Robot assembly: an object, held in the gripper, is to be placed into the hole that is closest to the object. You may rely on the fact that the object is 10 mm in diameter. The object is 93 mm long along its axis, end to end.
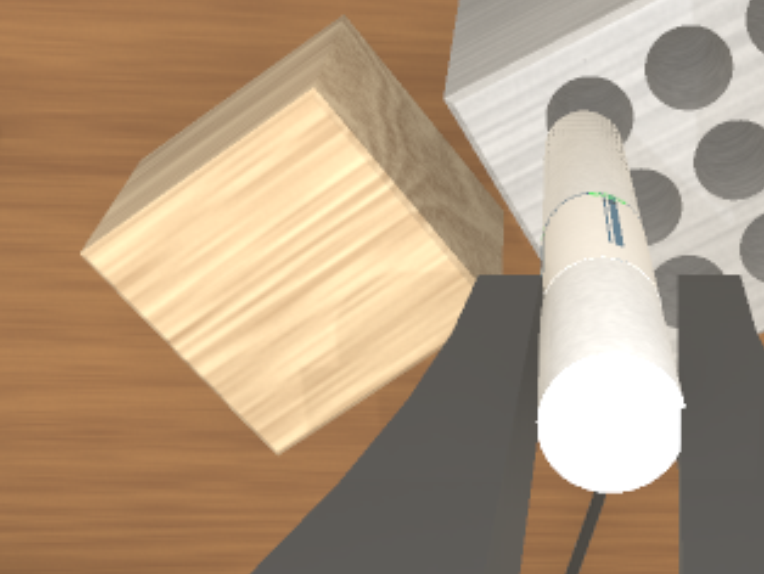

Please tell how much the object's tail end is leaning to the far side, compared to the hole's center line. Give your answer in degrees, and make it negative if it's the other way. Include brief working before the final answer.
If it were straight, the object would be seen about 21° from end-on
It's seen about 11° from end-on
Its tail end leans 21 - 11 = 10° to the near side, so its tip points to the far side
=> -10
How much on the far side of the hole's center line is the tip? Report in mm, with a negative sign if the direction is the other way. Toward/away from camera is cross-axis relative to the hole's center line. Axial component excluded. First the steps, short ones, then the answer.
Tip at (583, 148), hole at (589, 118)
Gap along the axis ≈ 7.7 mm
Pushed straight in, it lands at (581, 127)
Its miss has a component of 8.4 px to the far side
Scale that way ≈ 7.18 px/mm
Offset = 8.4 / 7.18 = 1.2 mm
=> +1.2
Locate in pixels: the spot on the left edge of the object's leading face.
(548, 151)
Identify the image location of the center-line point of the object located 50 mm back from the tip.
(594, 251)
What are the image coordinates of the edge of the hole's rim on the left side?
(545, 122)
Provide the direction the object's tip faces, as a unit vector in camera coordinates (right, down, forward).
[-0.07, -0.27, 0.96]
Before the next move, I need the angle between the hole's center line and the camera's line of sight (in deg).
20°
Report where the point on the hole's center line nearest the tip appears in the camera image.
(592, 138)
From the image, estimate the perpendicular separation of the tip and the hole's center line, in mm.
1.7 mm
